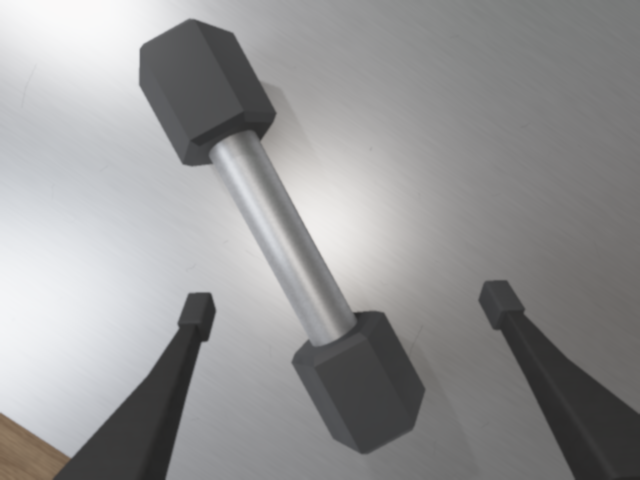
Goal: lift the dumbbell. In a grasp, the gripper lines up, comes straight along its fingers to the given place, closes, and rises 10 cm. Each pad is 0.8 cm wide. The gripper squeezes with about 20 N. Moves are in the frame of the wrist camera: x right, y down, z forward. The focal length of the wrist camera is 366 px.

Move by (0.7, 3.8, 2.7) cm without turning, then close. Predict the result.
It slips out of the fingers as they lift.

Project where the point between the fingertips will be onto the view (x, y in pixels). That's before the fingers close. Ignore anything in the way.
(358, 373)

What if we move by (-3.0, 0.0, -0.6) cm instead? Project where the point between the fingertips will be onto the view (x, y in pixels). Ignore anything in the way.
(264, 298)

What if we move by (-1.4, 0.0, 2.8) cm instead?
(312, 286)

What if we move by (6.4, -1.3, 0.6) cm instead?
(512, 260)

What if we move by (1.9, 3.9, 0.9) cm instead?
(395, 391)

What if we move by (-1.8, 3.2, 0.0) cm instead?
(297, 383)

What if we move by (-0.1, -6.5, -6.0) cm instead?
(367, 22)

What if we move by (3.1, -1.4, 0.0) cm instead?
(431, 256)
